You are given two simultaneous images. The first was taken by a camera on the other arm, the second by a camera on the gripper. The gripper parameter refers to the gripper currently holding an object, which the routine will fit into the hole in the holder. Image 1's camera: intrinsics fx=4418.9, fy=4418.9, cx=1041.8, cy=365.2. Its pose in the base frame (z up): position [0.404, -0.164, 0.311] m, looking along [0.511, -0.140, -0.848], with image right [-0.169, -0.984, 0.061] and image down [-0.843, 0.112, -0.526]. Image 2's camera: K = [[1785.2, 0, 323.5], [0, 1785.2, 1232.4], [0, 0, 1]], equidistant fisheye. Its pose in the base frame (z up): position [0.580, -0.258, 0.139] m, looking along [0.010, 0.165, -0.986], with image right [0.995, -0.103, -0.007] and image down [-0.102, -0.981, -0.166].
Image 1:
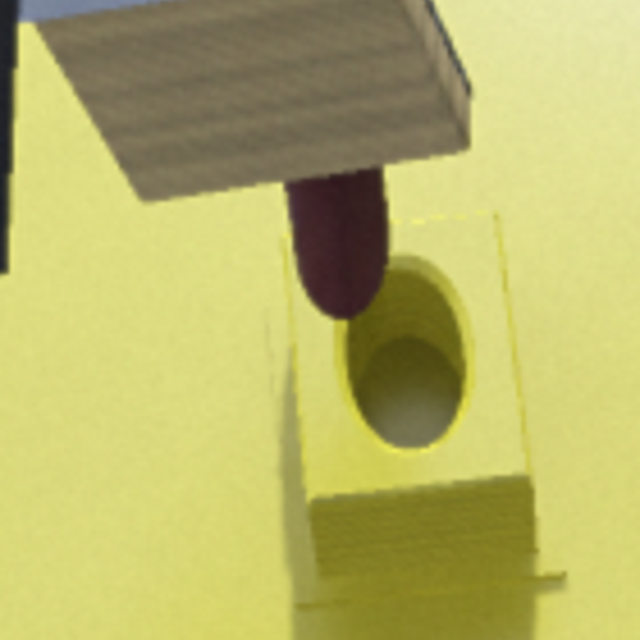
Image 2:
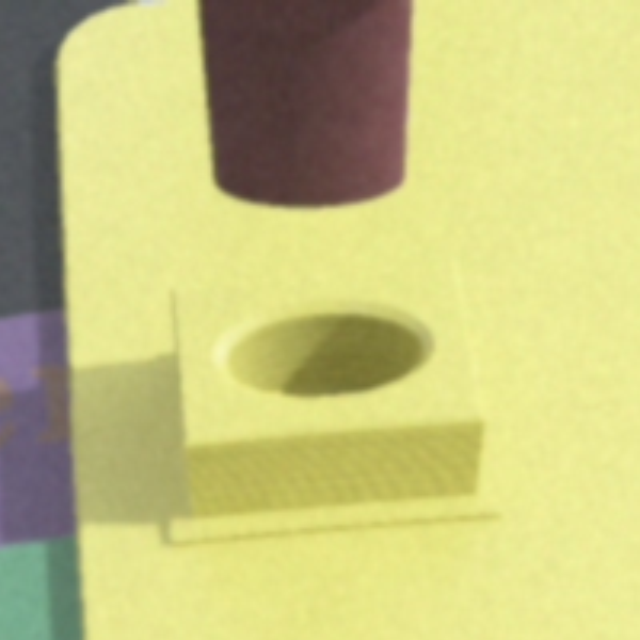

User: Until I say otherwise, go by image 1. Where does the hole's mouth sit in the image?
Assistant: [404, 352]

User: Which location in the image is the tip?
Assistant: [342, 240]

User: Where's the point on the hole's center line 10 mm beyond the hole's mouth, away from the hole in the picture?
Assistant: [396, 282]

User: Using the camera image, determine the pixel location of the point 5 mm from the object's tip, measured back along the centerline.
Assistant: [337, 202]

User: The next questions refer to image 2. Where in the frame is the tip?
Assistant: [309, 180]

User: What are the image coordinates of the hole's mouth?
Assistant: [324, 348]

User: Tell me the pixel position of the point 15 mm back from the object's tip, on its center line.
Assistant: [306, 43]

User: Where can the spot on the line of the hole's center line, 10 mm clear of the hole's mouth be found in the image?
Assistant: [323, 274]

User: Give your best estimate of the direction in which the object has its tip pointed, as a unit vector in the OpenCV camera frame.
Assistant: [0.01, 0.17, 0.99]

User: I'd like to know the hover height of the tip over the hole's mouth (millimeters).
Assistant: 17.6 mm

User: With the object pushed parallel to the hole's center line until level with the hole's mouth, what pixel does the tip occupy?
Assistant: [312, 317]

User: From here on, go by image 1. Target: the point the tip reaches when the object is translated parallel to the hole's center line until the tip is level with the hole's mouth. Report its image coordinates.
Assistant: [359, 364]

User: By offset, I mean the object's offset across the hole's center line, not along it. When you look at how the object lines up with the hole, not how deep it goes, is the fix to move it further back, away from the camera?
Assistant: Yes

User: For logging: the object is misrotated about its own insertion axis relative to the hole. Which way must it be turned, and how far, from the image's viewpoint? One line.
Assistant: counterclockwise 5 degrees

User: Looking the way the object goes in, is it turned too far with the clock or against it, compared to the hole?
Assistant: With it

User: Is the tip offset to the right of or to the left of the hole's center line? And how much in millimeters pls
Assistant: Left, 3.6 mm
